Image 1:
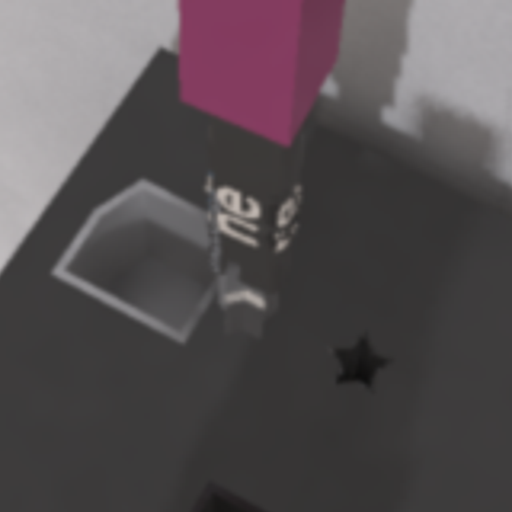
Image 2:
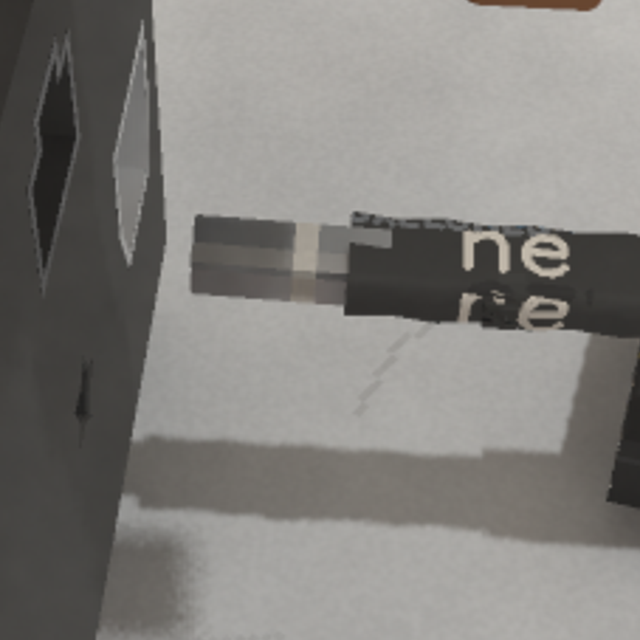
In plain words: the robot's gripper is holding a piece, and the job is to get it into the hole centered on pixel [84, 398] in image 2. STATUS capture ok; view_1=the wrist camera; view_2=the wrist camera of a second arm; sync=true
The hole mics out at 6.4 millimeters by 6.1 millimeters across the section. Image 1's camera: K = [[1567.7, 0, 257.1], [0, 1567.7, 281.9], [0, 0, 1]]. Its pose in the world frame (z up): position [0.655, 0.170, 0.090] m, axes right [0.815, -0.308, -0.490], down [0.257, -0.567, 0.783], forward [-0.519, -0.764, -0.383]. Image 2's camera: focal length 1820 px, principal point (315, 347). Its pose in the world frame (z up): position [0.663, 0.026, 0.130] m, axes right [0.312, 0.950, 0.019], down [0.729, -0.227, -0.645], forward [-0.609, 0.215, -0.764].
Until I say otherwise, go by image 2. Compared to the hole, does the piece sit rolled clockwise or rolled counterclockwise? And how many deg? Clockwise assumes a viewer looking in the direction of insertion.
Counterclockwise, 3.2 degrees
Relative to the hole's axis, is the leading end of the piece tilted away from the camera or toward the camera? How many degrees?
Toward, 1.7 degrees
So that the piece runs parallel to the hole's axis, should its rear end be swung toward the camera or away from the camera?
Toward
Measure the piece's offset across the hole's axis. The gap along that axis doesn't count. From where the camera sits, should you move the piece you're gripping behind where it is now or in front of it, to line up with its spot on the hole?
In front
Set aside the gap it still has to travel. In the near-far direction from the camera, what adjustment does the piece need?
Move it nearer the camera.
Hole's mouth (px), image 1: (359, 362)
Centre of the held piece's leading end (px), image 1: (246, 315)
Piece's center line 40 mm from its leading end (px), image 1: (259, 91)
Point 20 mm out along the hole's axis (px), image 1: (377, 280)
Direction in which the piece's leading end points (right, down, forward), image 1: [-0.03, 0.45, 0.89]
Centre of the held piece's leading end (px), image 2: (193, 251)
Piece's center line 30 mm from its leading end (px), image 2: (601, 283)
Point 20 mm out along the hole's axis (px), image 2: (365, 418)
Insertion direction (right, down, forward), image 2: [-1.00, -0.07, 0.03]
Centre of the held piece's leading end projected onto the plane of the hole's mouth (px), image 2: (104, 245)
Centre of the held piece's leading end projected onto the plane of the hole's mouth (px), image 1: (245, 341)
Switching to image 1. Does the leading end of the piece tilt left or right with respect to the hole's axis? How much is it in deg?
0.0 degrees
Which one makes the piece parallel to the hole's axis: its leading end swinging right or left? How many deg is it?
0.0 degrees
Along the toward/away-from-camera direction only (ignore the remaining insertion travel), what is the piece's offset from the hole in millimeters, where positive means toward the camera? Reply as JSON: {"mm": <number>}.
{"mm": -0.6}
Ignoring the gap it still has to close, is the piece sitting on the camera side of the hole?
No
